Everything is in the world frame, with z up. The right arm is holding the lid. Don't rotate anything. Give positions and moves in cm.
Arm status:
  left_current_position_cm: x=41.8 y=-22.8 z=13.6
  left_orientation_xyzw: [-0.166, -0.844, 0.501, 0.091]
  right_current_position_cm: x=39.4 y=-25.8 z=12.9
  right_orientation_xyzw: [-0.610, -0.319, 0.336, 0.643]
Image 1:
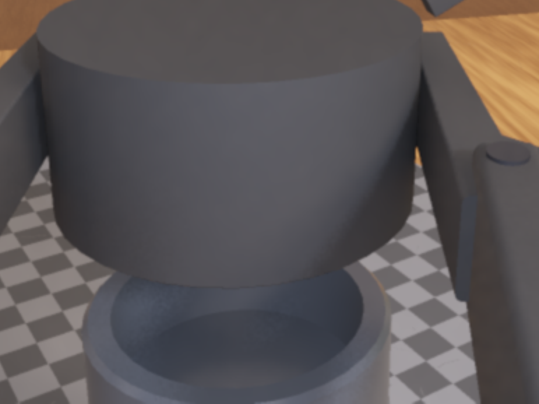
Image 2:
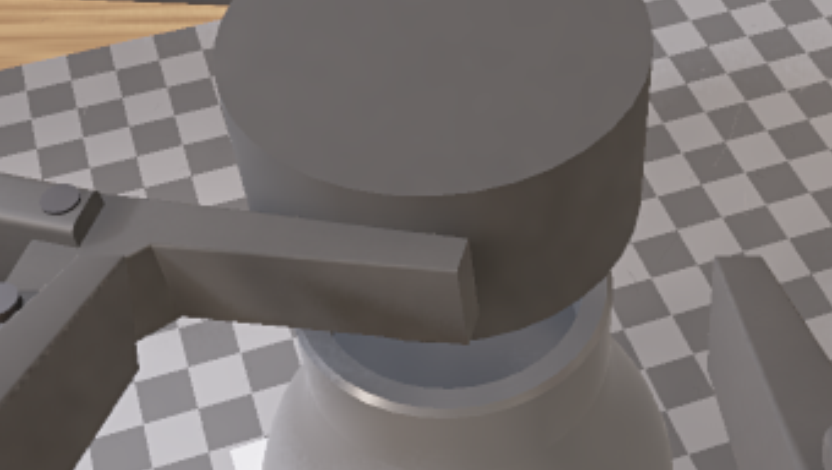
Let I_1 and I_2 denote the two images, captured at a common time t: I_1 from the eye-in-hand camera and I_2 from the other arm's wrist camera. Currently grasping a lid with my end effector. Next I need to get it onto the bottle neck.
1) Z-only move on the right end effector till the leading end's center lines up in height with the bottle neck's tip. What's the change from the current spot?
x=0.0 y=0.0 z=-2.0
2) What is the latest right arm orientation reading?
[-0.610, -0.319, 0.336, 0.643]
